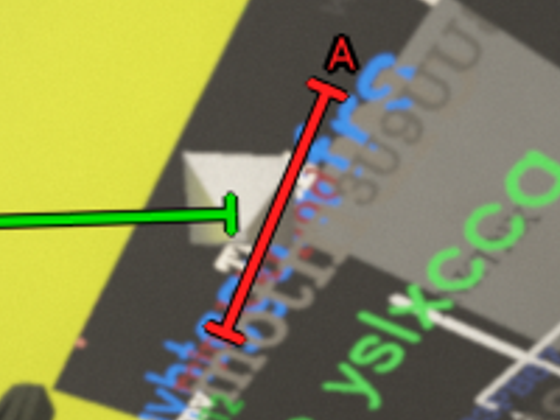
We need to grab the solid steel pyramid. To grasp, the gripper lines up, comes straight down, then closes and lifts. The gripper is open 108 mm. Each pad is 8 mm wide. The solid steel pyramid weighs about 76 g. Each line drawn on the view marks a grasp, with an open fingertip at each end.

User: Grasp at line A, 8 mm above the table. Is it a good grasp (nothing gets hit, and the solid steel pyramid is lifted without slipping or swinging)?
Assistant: No.
